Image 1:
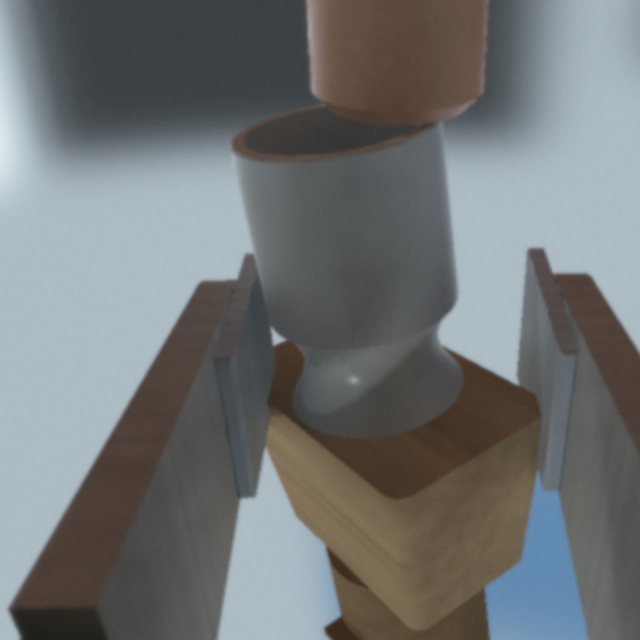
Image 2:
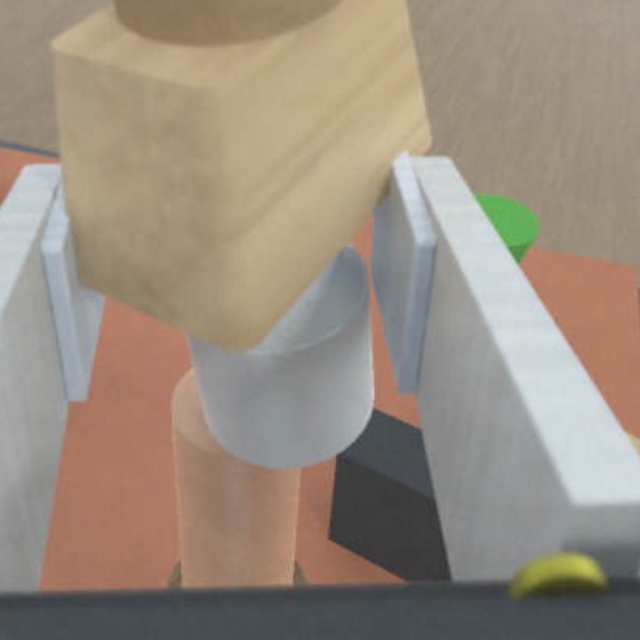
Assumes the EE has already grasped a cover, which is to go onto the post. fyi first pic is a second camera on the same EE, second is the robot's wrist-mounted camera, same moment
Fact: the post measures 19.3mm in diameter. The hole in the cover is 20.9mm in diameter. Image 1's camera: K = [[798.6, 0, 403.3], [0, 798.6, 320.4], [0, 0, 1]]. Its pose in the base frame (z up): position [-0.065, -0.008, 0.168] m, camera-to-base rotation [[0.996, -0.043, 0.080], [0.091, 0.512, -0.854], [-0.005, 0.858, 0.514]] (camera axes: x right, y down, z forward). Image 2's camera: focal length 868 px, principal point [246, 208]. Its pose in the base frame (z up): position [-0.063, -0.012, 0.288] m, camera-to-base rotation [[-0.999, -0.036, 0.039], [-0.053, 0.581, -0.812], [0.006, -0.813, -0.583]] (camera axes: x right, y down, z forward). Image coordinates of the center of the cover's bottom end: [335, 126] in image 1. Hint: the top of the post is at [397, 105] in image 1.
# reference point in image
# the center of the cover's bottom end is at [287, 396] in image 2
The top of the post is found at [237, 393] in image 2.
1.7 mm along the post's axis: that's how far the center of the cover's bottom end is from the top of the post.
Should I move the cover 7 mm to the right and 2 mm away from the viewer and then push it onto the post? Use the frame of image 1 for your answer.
Not yet. Swing the cover's tail end 7° to the left and 3° away from the viewer, pivoting on its leading end. Then make that move, and push it straight on.
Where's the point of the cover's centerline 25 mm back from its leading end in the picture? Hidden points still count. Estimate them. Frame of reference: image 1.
[366, 319]
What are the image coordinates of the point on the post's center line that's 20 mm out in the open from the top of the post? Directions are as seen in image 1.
[397, 261]
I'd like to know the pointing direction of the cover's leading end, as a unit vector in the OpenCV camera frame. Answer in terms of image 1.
[-0.12, -0.87, -0.47]
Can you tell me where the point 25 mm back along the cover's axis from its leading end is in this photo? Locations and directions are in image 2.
[269, 265]
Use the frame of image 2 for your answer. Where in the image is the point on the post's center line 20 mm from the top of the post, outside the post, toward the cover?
[237, 287]
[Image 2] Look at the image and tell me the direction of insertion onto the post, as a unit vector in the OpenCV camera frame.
[-0.01, 0.81, 0.58]
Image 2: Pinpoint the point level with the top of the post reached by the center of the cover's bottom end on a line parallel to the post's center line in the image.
[287, 405]
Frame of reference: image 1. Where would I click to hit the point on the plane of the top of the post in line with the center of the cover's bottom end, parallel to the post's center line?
[334, 111]
